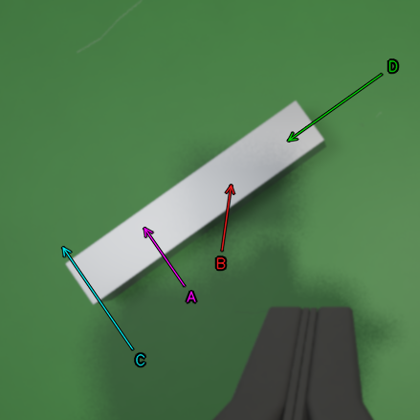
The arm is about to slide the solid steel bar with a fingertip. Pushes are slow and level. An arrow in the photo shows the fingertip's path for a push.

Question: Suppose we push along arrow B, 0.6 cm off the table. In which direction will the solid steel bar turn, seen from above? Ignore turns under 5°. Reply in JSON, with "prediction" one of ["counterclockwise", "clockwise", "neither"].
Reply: {"prediction": "counterclockwise"}
